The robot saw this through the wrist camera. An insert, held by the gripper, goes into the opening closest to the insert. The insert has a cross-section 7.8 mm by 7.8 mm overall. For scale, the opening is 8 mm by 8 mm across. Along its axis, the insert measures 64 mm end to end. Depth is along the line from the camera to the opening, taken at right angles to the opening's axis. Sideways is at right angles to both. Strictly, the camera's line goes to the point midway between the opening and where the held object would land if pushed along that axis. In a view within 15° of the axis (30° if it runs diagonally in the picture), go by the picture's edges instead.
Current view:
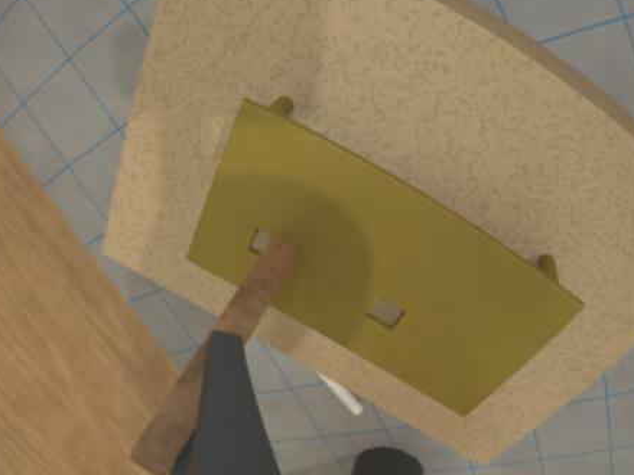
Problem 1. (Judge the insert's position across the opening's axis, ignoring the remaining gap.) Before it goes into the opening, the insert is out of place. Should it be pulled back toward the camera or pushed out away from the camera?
Pushed out

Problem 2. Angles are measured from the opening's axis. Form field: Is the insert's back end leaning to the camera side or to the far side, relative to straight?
The back end leans 11° to the far side.

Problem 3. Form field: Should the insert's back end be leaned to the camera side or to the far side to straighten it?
The back end should be leaned 11° to the camera side.

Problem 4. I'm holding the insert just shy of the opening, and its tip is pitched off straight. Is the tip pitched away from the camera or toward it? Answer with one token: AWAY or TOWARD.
TOWARD

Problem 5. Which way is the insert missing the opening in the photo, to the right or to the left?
It's missing it to the right.
